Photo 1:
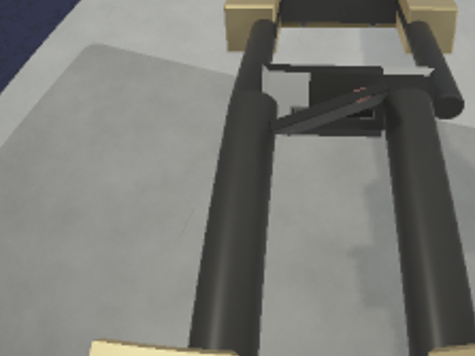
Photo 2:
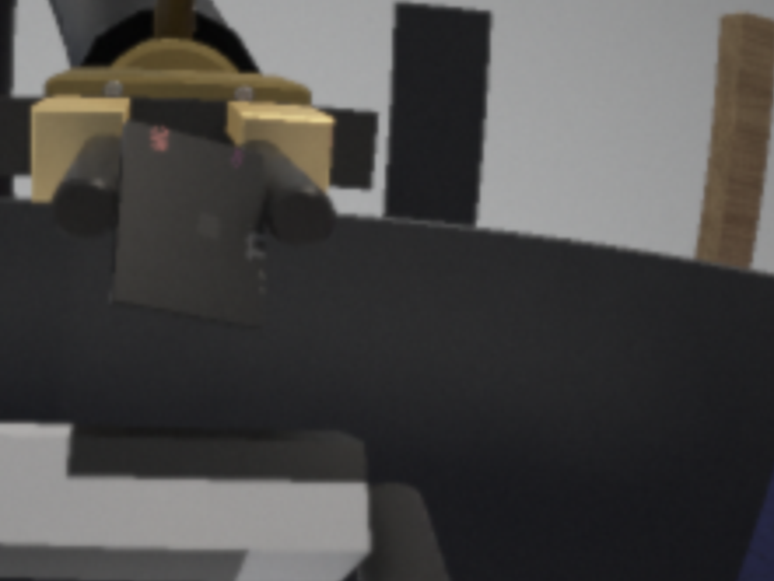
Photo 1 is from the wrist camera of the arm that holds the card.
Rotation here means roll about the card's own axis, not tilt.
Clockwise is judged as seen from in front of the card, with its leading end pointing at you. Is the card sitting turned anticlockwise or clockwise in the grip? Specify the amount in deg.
Clockwise, 19°
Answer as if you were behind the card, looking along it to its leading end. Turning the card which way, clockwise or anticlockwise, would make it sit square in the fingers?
Clockwise
